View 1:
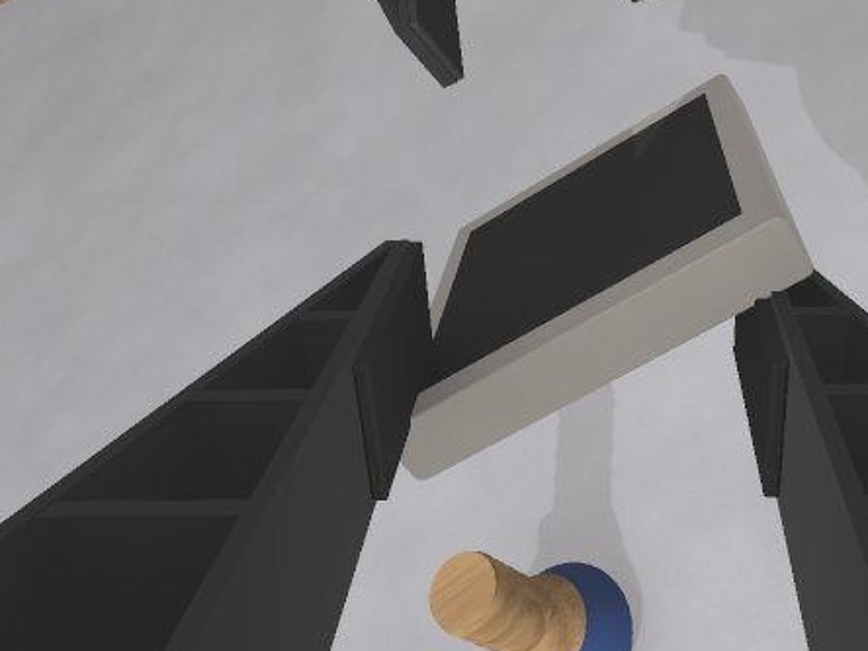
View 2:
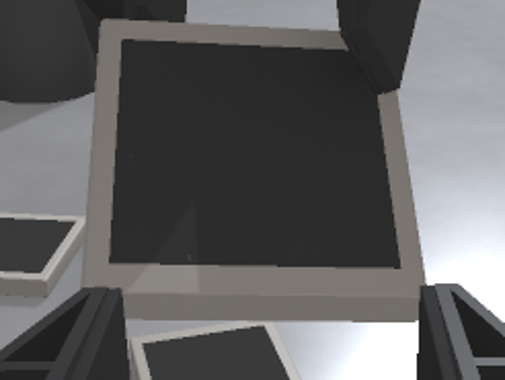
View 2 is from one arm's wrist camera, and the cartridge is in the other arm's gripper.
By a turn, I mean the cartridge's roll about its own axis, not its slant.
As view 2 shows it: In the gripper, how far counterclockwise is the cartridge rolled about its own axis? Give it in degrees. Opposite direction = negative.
-31.5
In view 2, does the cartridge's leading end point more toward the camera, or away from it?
toward
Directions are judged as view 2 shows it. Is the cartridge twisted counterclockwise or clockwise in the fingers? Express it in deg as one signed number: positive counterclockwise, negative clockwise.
-31.5
